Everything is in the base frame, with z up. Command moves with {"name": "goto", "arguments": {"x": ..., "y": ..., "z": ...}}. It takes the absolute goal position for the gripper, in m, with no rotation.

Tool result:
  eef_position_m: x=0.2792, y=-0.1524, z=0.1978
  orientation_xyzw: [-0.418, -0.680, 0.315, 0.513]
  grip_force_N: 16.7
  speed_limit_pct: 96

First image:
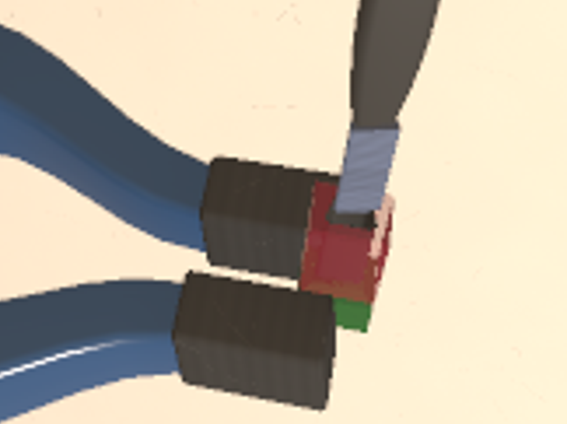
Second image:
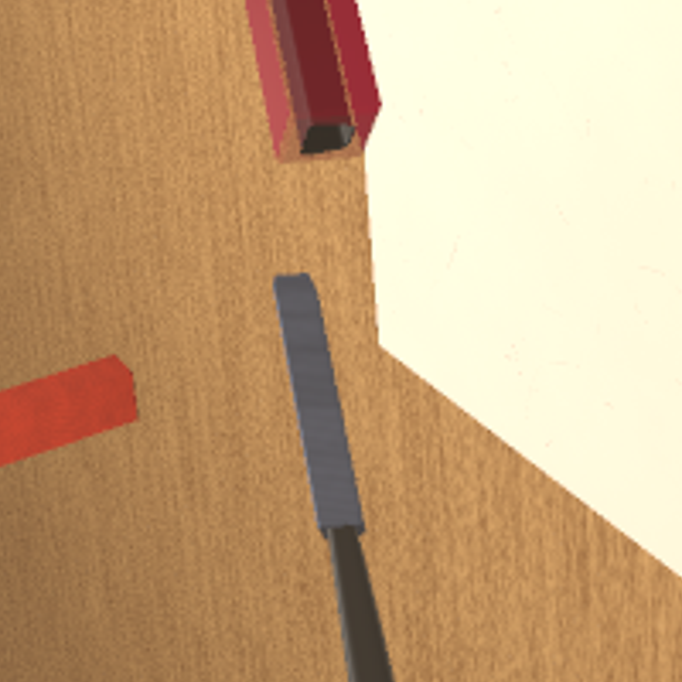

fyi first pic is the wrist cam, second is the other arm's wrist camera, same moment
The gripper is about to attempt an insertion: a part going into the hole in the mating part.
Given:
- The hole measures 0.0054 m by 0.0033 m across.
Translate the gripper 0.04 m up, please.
{"name": "goto", "arguments": {"x": 0.2792, "y": -0.1524, "z": 0.2378}}
